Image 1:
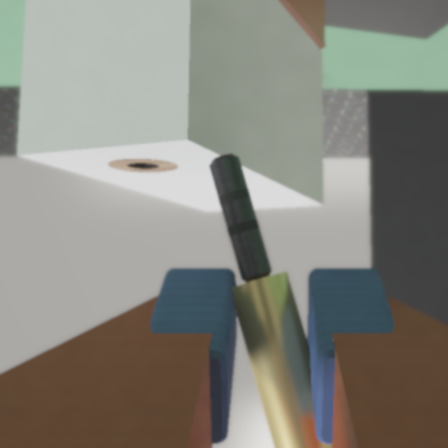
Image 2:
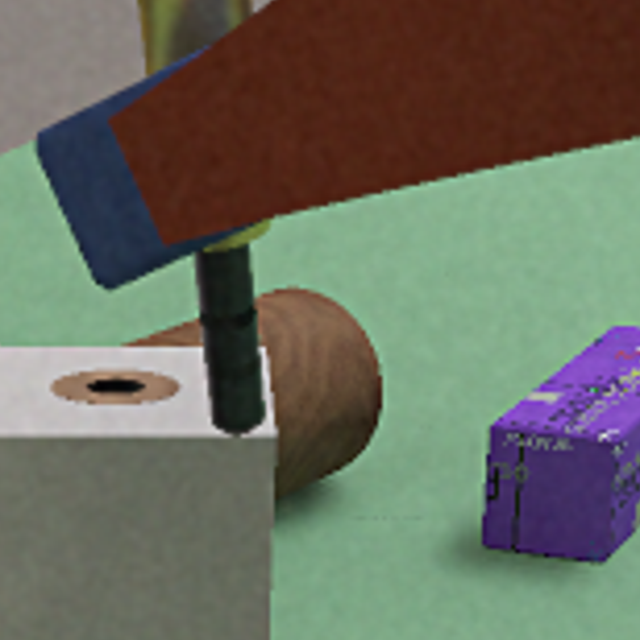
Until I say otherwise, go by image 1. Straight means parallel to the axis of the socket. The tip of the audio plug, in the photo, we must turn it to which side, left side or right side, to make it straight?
right
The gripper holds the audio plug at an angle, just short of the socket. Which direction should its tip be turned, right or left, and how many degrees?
Right, 16 degrees
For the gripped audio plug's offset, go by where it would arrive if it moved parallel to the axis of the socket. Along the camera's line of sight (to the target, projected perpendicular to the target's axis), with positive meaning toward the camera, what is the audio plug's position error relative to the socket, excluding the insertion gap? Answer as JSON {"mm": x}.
{"mm": 14.1}
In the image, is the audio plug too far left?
No
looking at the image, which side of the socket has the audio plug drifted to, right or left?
right
